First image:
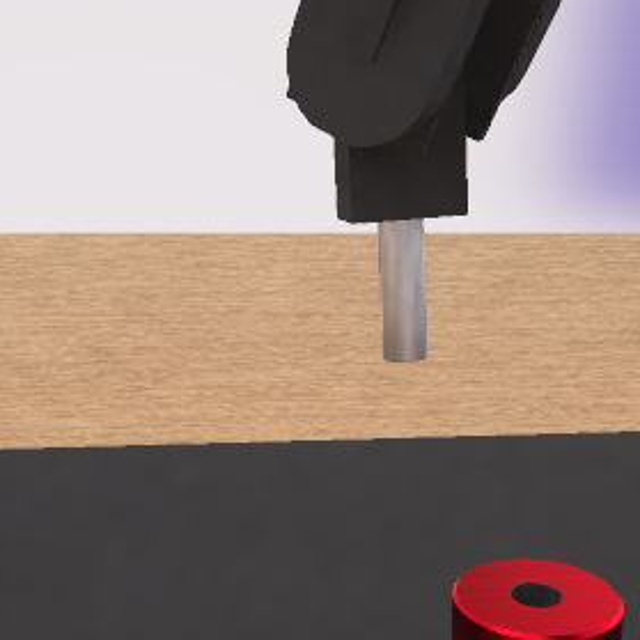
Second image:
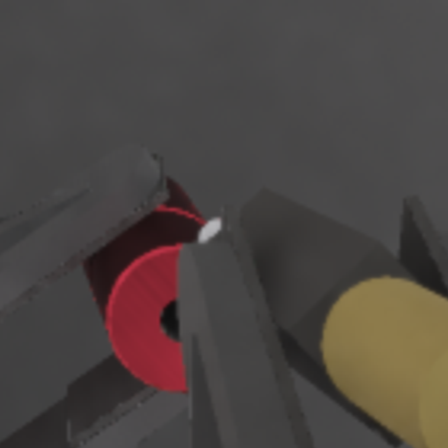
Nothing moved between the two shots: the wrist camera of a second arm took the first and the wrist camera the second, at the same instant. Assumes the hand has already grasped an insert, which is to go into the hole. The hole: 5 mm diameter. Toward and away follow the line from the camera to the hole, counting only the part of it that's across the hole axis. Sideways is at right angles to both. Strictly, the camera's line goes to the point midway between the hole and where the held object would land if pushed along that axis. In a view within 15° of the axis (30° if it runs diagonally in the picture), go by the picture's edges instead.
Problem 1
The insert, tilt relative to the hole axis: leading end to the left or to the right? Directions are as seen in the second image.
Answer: Left
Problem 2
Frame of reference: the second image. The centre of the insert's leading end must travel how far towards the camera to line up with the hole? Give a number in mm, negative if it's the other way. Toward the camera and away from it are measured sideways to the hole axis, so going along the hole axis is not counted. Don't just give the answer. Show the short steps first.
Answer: The second image: leading end at [222, 241], hole at [182, 320]
The first image: leading end at [405, 358], hole at [536, 595]
Let g be the gap along the axis, d the offset away from the second image's camera, and s the offset to the right in the second image
s ≈ 7.6 mm
In the second image it looks -4.9 mm out along the axis: 0.34 g + 0.94 d - 0.05 s = -4.9
In the first image it looks 23.1 mm out along the axis: 0.88 g + 0.06 d + 0.48 s = 23.1
Solving: g = 23.0 mm, d = -13.1 mm
=> -13.1
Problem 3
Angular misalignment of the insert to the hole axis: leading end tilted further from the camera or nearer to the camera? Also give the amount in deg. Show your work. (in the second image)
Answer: Leading end at [222, 241]
50 mm back along its center line: [432, 372]
If it were straight, that would be at [365, 447]
The difference has a component of 30.0 px nearer to the camera
At about 14.88 px/mm, that's 30.0 / 14.88 = 2.0 mm
Its tail end leans asin(2.0 / 50) = 2° that way, so its leading end points further from the camera
=> Further, 2°
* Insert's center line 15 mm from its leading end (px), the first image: [400, 214]
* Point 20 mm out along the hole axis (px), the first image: [545, 412]
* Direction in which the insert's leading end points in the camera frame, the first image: [0.08, 0.98, 0.19]
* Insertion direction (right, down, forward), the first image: [0.07, 0.94, 0.32]
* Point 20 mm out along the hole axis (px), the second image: [217, 385]
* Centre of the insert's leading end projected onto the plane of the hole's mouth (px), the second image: [181, 184]
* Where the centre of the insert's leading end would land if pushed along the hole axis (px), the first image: [403, 555]
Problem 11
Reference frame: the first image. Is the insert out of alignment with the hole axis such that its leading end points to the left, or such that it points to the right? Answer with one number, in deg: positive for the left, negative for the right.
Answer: -3
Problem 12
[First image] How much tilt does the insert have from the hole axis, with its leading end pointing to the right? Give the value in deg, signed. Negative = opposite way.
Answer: 3
